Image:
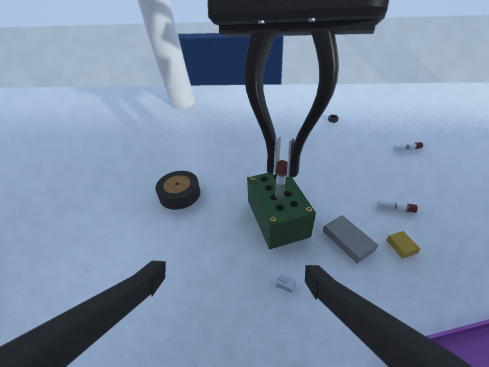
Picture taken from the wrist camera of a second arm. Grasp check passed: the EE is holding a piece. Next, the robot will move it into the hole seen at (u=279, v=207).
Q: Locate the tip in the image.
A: (279, 196)

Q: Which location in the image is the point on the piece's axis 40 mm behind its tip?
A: (282, 167)

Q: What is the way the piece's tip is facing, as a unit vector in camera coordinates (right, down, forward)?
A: [0.01, 0.68, 0.73]

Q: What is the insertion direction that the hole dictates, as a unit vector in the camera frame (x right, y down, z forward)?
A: [0.03, 0.74, 0.67]

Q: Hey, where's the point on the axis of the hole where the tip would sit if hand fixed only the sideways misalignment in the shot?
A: (280, 192)

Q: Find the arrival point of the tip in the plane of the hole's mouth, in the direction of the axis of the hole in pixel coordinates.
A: (278, 212)

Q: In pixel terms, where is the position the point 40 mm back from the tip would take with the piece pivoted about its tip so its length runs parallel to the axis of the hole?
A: (281, 164)

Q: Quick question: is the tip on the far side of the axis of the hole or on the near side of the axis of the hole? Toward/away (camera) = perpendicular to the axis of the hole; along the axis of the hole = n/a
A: near side

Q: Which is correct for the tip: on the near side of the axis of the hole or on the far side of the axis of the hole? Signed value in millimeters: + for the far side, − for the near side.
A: -6

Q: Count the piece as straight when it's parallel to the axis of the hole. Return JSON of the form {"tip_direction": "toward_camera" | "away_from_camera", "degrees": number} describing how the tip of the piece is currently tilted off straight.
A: {"tip_direction": "away_from_camera", "degrees": 5}

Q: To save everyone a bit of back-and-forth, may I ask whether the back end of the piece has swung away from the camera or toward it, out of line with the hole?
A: Toward
